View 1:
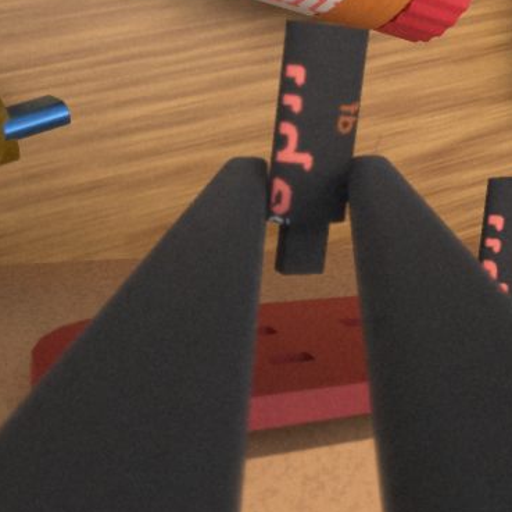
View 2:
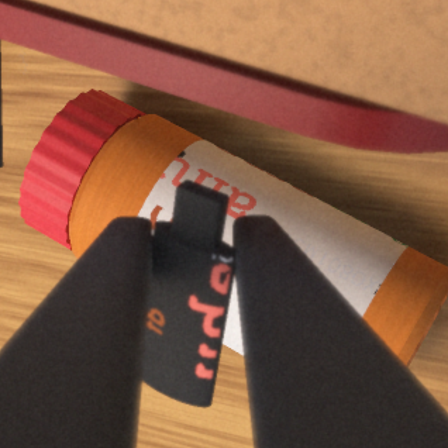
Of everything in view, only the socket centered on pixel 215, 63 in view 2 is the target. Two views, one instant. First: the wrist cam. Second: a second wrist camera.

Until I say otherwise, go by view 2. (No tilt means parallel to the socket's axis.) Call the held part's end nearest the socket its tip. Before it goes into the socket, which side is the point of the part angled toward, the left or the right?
It's angled toward the right.

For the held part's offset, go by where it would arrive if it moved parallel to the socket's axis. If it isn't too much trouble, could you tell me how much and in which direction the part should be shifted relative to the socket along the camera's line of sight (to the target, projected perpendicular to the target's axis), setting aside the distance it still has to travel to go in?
5.9 mm away from the camera
